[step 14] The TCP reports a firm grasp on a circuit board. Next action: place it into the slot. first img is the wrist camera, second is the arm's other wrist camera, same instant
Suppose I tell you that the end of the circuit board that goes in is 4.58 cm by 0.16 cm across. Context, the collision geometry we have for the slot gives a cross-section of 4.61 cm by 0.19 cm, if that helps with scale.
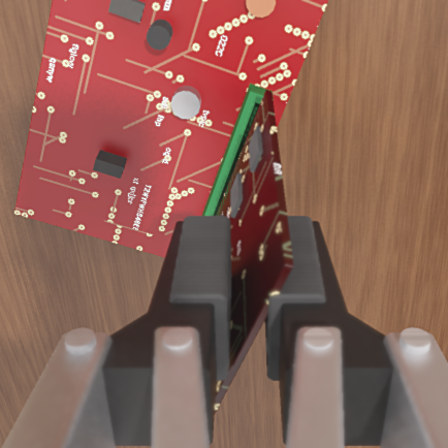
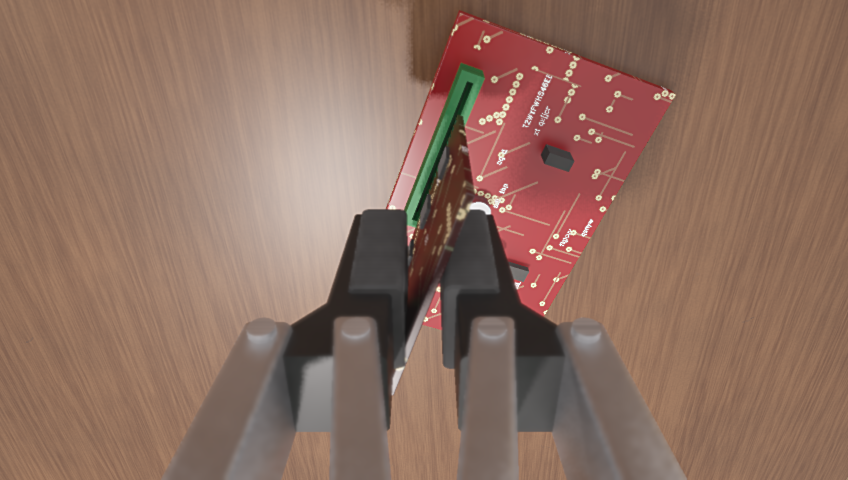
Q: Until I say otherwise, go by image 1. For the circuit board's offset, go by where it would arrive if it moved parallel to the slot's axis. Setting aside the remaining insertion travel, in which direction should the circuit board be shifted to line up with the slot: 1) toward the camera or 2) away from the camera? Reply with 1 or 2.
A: 2

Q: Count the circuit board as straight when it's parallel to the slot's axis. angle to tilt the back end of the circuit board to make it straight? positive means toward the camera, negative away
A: +8°

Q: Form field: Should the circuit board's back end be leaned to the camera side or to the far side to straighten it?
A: The back end should be leaned 8° to the camera side.

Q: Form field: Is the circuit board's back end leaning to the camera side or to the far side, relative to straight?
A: The back end leans 8° to the far side.

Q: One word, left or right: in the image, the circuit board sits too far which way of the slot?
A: right

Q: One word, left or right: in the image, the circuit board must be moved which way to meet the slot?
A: left

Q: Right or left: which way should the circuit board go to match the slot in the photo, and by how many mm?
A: Left, 2.1 mm

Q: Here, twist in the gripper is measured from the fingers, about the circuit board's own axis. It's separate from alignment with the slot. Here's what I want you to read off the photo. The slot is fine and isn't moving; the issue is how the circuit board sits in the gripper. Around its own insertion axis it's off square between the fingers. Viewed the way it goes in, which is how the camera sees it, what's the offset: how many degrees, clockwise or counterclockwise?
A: 19 degrees clockwise

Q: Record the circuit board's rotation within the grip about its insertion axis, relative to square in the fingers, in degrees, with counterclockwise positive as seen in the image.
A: -19°

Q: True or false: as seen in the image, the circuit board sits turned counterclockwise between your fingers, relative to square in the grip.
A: False

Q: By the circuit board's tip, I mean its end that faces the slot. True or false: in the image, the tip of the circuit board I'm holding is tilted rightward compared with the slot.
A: False

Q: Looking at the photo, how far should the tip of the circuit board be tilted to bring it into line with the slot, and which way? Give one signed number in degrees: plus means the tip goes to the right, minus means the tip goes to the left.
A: 2°

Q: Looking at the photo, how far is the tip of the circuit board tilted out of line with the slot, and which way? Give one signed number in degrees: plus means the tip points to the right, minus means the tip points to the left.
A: -2°
